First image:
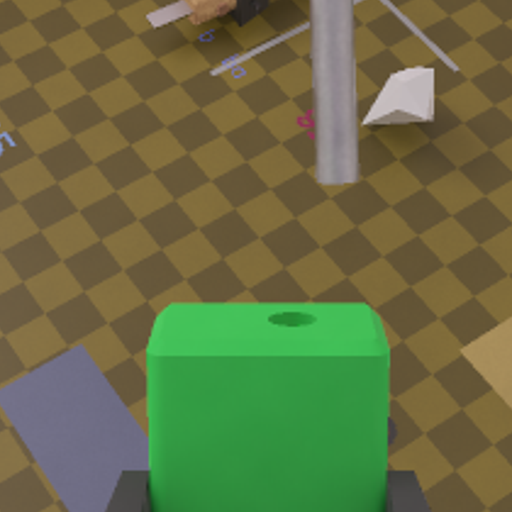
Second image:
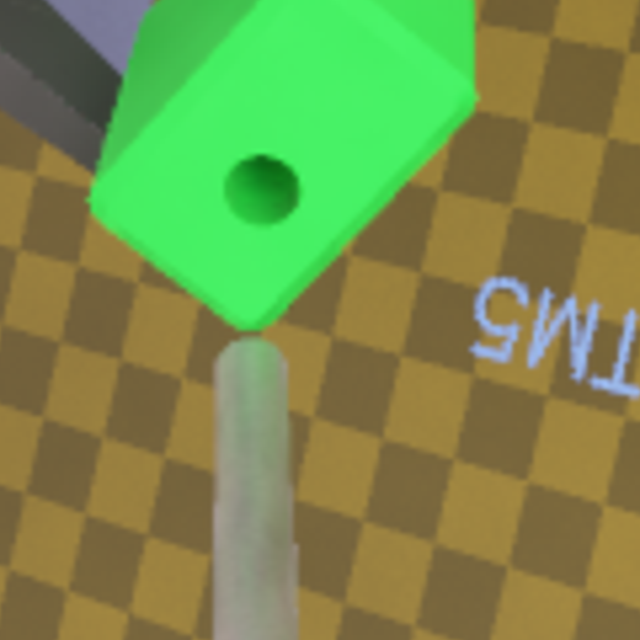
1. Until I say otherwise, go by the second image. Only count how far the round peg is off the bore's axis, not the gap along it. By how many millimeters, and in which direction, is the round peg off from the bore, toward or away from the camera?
7.4 mm away from the camera
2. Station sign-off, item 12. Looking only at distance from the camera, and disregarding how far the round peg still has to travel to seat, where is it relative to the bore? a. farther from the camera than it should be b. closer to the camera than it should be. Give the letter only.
a
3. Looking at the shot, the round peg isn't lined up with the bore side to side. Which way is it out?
Right
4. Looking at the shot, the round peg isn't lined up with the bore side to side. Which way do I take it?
Left
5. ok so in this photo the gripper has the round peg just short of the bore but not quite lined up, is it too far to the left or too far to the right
too far to the right
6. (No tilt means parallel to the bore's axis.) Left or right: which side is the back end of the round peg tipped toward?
Right
